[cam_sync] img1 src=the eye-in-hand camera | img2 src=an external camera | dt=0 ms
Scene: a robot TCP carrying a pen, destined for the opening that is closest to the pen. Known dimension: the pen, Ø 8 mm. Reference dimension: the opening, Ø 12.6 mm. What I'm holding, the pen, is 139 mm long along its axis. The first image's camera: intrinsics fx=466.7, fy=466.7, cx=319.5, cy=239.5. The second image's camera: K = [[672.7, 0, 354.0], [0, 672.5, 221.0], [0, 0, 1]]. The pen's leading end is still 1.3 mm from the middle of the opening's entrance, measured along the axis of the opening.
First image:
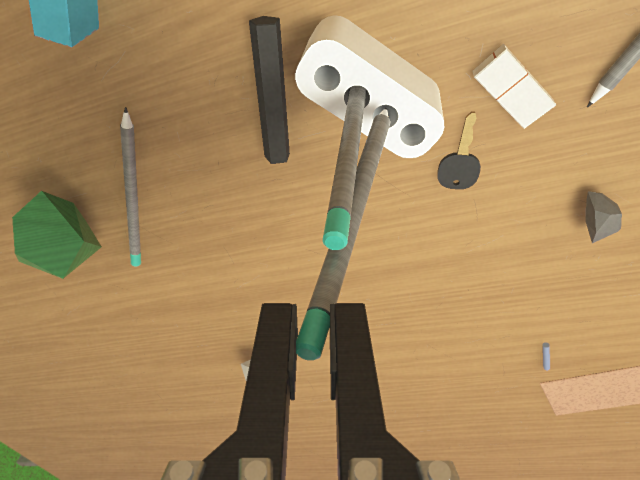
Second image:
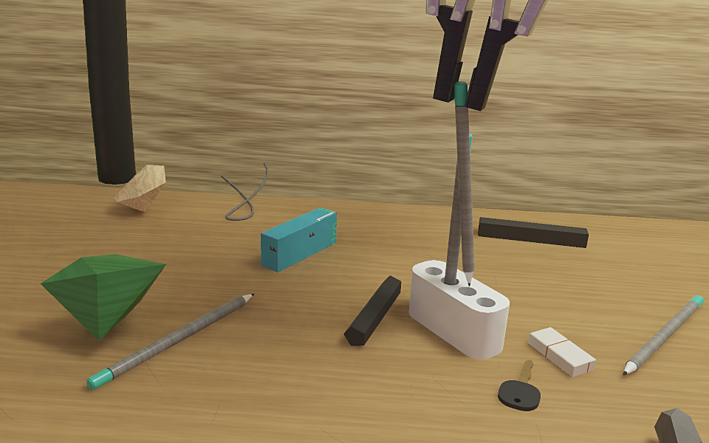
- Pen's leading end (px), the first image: [386, 108]
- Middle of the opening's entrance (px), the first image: [385, 116]
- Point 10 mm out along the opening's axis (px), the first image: [384, 126]
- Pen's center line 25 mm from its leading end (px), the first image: [377, 136]
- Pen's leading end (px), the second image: [469, 286]
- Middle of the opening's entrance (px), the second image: [467, 291]
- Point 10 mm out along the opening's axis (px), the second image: [469, 278]
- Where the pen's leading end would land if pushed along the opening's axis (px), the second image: [469, 287]
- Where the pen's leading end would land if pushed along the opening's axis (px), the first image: [386, 107]
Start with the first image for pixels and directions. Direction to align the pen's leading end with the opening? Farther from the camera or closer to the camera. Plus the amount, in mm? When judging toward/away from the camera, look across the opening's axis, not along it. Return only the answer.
5.0 mm farther
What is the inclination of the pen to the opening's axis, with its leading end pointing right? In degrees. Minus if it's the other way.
+8
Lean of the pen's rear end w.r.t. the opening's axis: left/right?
Left
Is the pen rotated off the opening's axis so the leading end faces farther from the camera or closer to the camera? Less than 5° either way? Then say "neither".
neither
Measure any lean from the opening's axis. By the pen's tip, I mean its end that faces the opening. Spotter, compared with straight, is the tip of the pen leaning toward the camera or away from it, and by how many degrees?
Toward the camera, 3°
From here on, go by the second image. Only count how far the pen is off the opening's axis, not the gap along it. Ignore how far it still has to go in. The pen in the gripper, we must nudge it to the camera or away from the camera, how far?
To the camera, 5.0 mm.
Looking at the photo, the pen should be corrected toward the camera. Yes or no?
Yes
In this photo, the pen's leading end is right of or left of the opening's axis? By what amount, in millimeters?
0.8 mm right
